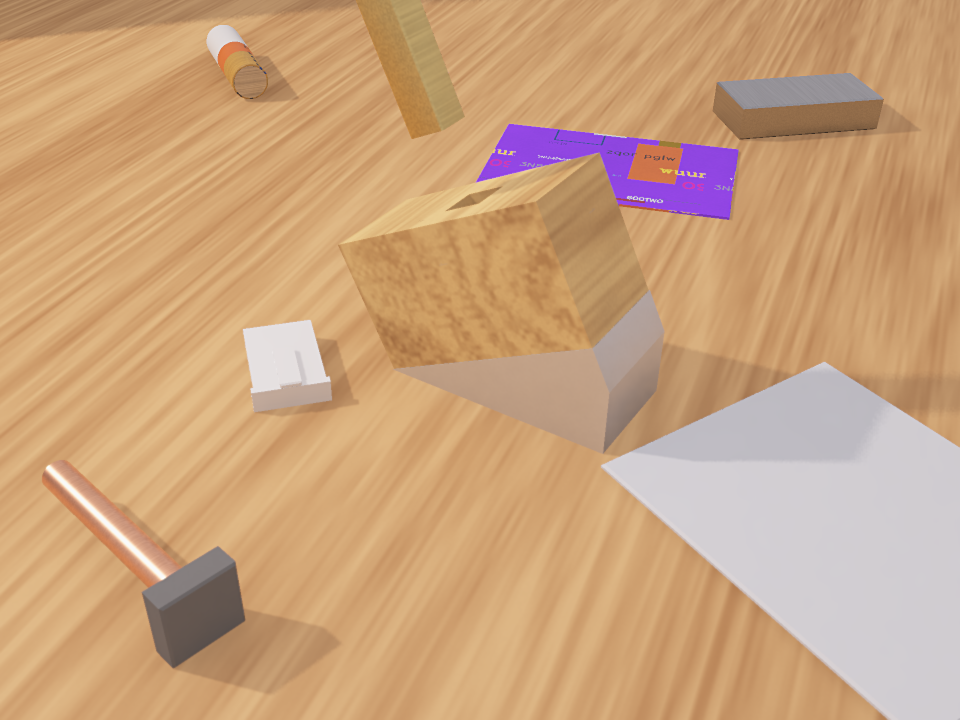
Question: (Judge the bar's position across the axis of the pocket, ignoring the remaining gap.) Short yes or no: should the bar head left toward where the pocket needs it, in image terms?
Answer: No
